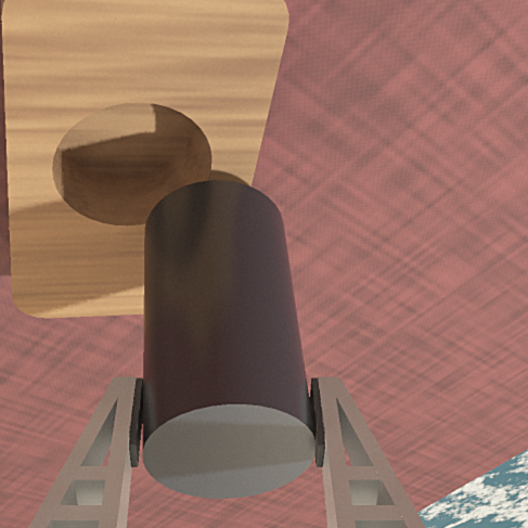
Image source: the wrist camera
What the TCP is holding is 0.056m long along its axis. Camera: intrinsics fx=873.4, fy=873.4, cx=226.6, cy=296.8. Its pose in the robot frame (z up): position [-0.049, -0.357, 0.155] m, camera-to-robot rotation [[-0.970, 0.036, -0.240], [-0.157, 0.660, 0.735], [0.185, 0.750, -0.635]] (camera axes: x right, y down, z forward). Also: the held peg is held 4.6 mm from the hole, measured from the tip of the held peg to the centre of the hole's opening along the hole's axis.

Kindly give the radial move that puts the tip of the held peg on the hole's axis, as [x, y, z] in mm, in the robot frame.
[18.2, -14.6, 0.0]

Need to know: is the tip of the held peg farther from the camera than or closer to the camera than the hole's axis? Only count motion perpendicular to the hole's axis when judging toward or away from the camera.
Farther

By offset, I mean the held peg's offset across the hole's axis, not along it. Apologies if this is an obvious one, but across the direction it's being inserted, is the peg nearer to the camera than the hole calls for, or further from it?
further

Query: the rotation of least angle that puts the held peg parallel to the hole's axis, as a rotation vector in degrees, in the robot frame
[-1, -8, 0]

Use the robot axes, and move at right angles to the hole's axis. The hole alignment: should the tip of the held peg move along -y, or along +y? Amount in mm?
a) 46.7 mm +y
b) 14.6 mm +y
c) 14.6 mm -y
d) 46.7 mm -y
c

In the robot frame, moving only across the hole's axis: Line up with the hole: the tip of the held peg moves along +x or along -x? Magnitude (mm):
+x, 18.2 mm

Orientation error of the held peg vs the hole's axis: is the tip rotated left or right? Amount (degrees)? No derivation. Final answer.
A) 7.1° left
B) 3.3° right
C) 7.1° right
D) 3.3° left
C

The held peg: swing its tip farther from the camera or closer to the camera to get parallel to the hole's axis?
Closer

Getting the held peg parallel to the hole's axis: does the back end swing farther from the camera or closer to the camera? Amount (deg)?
Farther, 2.7°

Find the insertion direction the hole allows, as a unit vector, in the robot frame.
[0.00, 0.00, -1.00]

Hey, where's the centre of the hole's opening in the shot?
(133, 168)

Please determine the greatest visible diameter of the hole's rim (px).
160 px

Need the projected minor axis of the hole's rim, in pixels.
121 px

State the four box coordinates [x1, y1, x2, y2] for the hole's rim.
[52, 103, 211, 225]

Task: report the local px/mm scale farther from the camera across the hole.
3.8

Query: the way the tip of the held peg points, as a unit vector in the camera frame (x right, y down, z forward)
[-0.06, -0.74, 0.67]

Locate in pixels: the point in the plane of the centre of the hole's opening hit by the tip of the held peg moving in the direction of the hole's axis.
(210, 219)
